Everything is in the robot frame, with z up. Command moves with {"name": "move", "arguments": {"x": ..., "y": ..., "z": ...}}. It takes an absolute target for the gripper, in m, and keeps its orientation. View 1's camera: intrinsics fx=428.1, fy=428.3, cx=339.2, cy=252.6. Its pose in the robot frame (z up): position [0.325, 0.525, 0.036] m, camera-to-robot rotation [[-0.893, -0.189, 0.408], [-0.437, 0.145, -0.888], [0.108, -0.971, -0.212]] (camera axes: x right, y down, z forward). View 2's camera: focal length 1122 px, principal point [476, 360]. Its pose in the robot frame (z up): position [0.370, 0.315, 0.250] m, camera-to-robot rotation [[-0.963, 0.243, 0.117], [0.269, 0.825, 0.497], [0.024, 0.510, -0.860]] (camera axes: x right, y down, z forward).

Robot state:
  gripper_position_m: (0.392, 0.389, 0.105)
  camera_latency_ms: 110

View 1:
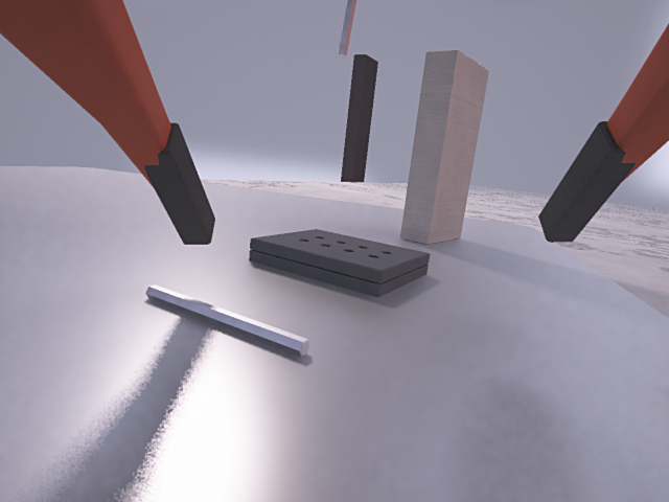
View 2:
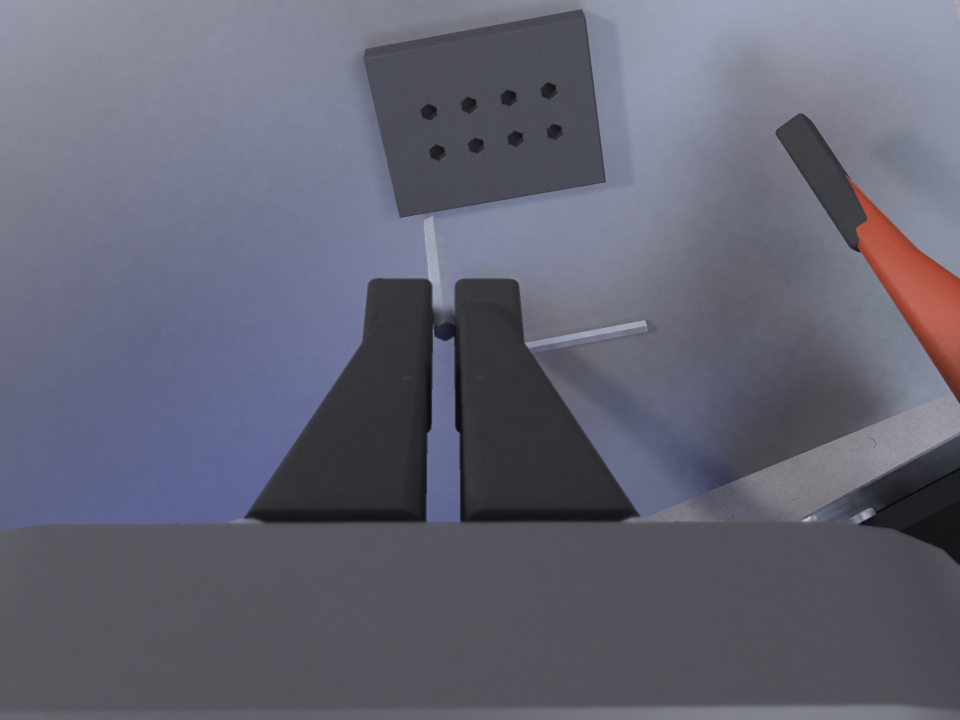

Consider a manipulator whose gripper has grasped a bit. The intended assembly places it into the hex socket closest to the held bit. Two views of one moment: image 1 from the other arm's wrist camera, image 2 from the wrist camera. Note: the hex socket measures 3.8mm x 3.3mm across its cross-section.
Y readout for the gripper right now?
0.389
